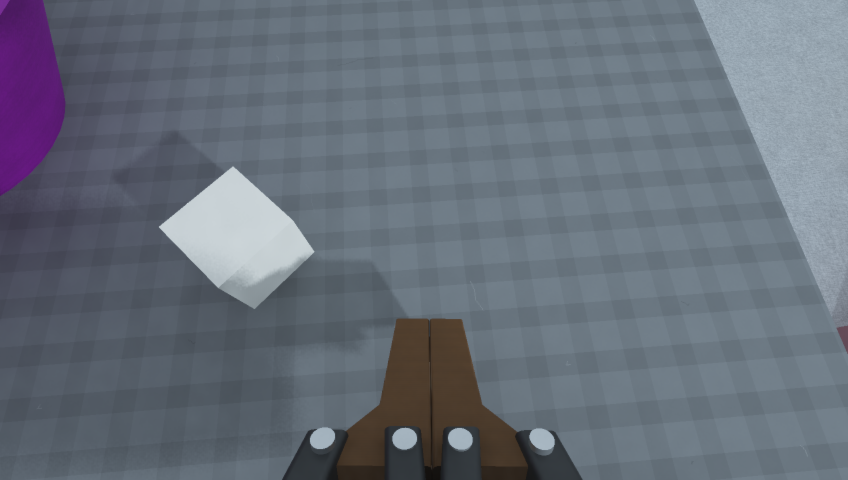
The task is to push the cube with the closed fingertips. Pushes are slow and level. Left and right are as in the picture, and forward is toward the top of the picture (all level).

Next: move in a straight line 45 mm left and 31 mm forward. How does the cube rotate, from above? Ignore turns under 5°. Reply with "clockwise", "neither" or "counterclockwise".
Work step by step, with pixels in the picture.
The push goes from (428, 338) to (281, 234).
In the picture, it goes mostly left.
The center of mass is at (244, 240). Projected to the push's height, it's at (240, 236).
The push's line passes above the center of mass.
Pushing left, above the center of mass, turns it counterclockwise.
Answer: counterclockwise
